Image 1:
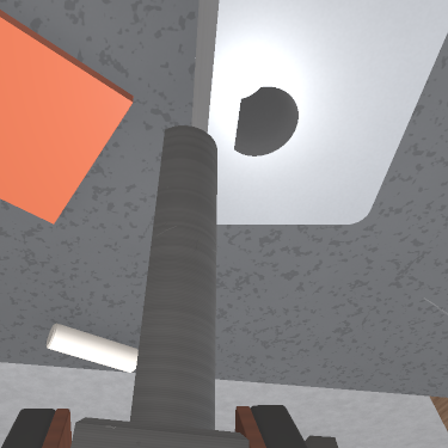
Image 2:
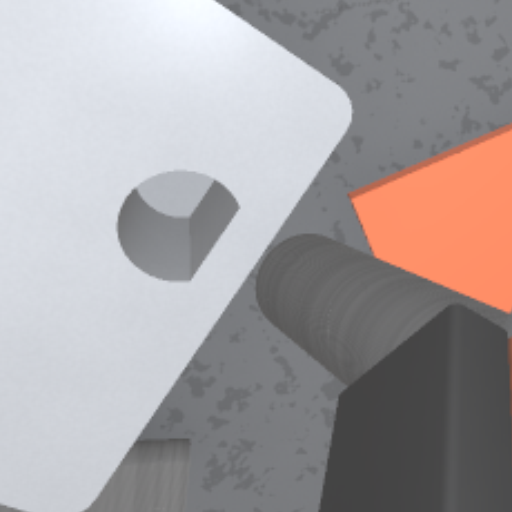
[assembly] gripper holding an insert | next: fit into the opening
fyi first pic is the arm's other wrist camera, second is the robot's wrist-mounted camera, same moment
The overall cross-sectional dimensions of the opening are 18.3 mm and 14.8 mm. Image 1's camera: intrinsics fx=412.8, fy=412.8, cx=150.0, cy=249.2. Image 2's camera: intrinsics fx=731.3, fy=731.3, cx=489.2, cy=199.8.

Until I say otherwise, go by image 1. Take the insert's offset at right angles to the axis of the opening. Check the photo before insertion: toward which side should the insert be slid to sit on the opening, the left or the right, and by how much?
The right, 19 mm
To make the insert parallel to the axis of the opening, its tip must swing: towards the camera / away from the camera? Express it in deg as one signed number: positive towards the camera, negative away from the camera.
-11
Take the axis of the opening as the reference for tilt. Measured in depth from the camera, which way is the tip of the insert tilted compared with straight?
Toward the camera
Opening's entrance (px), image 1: (260, 123)
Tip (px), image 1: (183, 152)
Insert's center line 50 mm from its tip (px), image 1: (168, 354)
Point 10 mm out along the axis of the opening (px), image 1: (268, 143)
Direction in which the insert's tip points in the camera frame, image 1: [0.10, -0.82, 0.56]
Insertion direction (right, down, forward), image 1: [0.01, -0.68, 0.74]
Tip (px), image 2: (306, 283)
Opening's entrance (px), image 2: (182, 227)
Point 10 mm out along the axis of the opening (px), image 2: (181, 247)
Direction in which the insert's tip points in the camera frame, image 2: [-0.55, -0.11, 0.83]
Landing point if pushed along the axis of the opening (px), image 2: (299, 265)
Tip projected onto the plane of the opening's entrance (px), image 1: (182, 136)
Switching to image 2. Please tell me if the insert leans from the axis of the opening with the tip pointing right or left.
Left
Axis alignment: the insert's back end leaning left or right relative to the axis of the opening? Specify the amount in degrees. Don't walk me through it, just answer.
Right, 12°
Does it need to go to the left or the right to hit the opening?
left
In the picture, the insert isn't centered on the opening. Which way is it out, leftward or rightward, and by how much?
Rightward, 16 mm
